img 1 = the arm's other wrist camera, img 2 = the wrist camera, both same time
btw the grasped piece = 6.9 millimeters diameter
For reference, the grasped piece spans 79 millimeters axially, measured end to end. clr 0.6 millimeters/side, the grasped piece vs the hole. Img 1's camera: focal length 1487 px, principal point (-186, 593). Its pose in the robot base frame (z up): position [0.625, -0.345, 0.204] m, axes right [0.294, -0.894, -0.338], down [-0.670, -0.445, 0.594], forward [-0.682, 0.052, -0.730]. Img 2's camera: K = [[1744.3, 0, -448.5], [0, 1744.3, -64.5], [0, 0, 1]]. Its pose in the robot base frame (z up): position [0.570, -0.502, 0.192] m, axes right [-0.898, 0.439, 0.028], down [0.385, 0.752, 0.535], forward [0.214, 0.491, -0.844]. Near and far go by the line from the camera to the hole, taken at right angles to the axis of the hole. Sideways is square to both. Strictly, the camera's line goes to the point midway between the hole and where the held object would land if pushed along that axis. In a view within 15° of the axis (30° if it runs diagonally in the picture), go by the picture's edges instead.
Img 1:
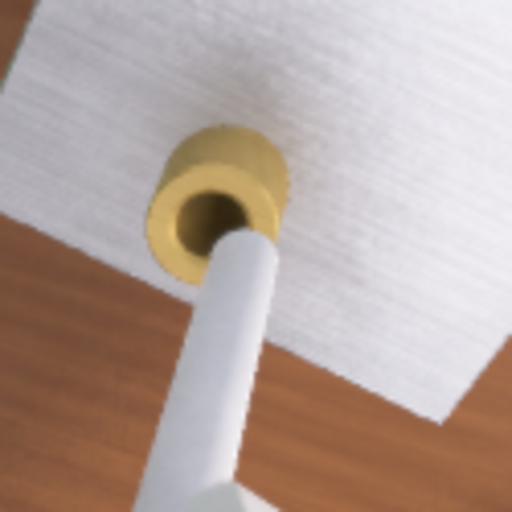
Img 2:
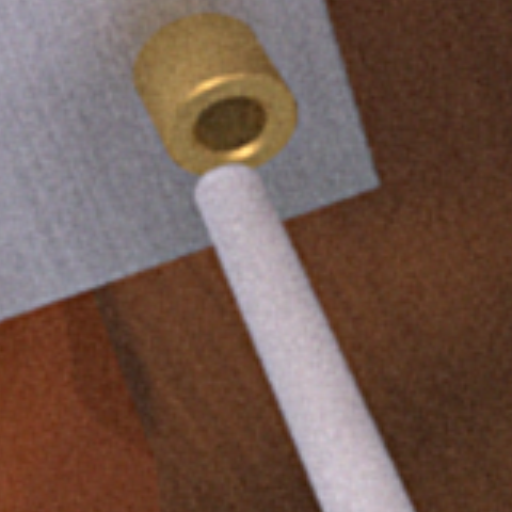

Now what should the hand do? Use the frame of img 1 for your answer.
Tilt the grasped piece's back end 3.5° away from the camera, pivoting on its leading end. Shift the grasped piece 4.5 mm left and 3.0 mm away from the camera. Then slide it straight in.
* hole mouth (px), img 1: (210, 228)
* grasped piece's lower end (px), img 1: (243, 261)
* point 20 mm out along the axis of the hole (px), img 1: (182, 310)
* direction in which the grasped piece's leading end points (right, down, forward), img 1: [0.32, -0.55, 0.77]
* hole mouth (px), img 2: (232, 128)
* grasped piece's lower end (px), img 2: (228, 189)
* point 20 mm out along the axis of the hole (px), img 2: (302, 252)
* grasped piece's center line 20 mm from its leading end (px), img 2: (290, 332)
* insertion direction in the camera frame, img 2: [-0.03, -0.54, 0.84]
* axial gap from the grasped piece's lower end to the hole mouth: 12.1 mm
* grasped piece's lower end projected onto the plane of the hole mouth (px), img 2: (189, 117)
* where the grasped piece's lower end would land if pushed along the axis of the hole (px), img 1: (257, 213)
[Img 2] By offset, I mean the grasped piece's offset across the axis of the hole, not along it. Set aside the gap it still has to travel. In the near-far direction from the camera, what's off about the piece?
It's too near the camera.
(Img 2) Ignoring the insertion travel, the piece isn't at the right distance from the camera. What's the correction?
Move it farther from the camera.
